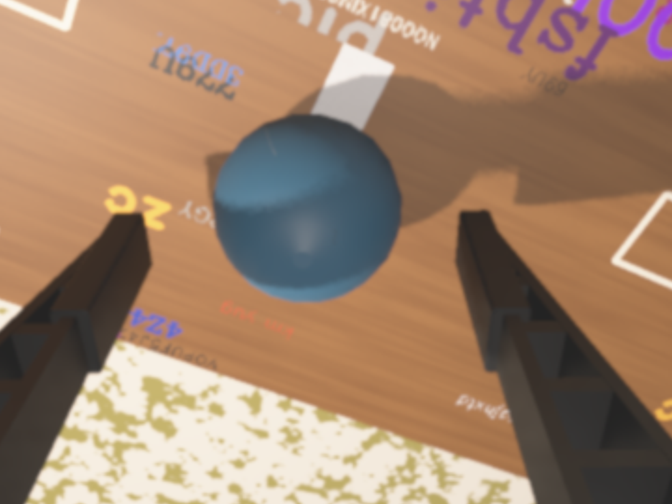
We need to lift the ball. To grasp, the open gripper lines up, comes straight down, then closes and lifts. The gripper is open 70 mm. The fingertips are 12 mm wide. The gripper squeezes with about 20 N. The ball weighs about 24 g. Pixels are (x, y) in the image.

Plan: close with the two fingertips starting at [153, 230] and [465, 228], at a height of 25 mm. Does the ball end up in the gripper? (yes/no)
yes
